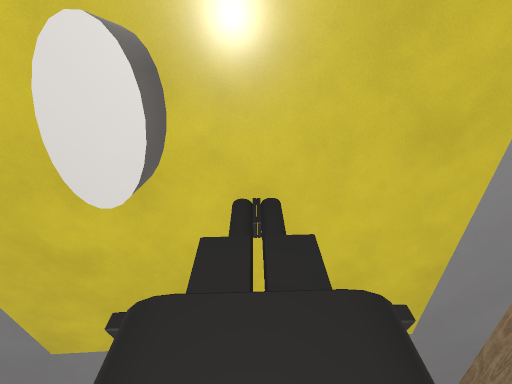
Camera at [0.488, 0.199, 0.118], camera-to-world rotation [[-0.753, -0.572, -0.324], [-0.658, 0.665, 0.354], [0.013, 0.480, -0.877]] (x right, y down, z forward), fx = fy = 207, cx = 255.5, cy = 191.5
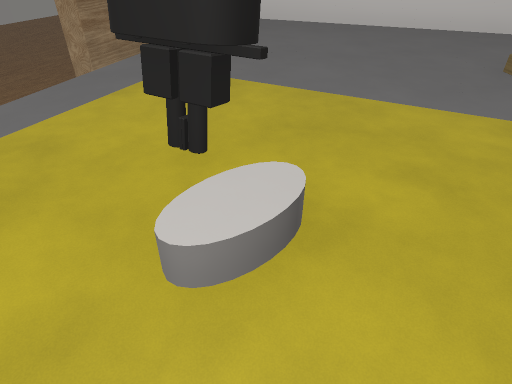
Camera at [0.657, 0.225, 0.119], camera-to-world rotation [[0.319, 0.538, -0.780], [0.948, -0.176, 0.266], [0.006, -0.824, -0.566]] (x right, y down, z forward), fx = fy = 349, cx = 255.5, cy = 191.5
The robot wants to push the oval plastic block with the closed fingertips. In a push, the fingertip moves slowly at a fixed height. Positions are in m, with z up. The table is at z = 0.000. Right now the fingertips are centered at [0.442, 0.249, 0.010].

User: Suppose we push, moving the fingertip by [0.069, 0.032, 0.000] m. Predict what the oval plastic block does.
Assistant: It slides, and turns clockwise by about 25° (seen from above).

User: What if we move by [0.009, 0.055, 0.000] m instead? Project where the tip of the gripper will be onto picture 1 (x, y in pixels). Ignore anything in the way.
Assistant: [195, 248]
